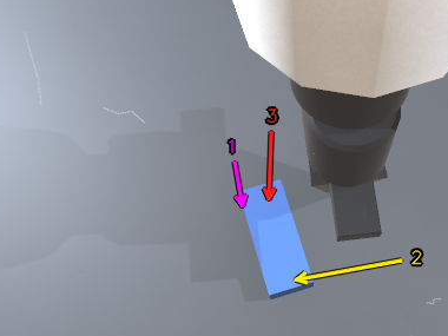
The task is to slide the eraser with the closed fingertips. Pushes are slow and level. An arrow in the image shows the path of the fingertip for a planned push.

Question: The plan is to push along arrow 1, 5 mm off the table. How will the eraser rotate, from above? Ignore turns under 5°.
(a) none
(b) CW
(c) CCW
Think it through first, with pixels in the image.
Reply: The push goes from [234, 162] to [242, 205].
In the image, it goes mostly down.
The center of mass is at [275, 239].
The push's line passes left of the center of mass.
Pushing down, left of the center of mass, turns it counterclockwise.
Answer: c
